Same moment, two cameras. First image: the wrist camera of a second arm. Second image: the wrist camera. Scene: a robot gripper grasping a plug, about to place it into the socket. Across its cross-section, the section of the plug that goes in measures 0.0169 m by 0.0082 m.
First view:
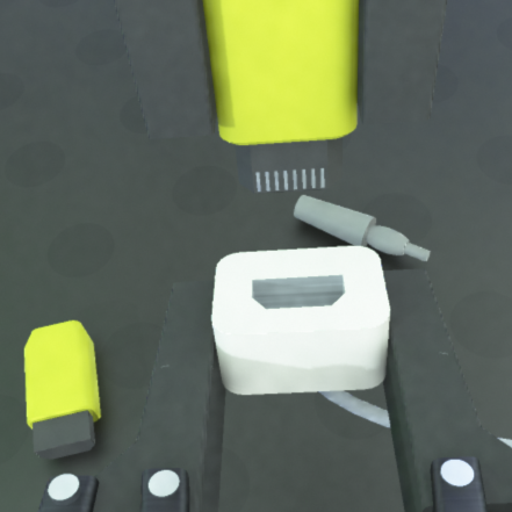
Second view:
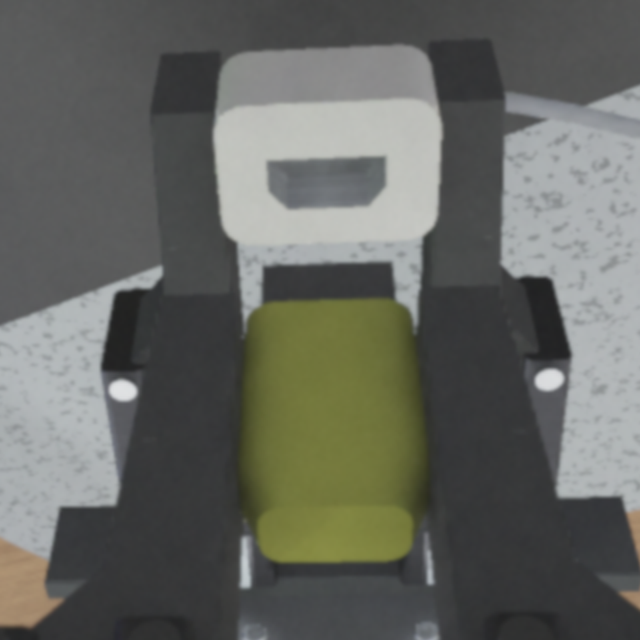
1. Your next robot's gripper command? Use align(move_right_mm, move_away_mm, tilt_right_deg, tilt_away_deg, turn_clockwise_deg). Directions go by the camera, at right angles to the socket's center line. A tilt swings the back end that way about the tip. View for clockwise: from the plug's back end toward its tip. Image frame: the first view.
align(0.3, 0.0, 0, 0, 0)
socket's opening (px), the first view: (298, 291)
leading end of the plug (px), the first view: (290, 178)
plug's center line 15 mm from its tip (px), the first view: (285, 91)
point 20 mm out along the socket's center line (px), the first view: (293, 201)
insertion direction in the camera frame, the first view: [0.08, 0.74, 0.67]
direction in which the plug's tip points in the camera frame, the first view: [0.08, 0.74, 0.67]
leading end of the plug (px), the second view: (327, 286)
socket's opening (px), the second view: (326, 183)
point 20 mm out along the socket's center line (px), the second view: (329, 266)
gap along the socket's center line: 24 mm
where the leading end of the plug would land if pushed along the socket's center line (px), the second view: (325, 183)
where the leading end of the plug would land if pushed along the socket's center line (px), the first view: (296, 292)
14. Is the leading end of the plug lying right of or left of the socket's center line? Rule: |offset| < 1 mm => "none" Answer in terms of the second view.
none
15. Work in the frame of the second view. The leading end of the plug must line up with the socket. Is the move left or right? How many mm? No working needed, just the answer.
0 mm
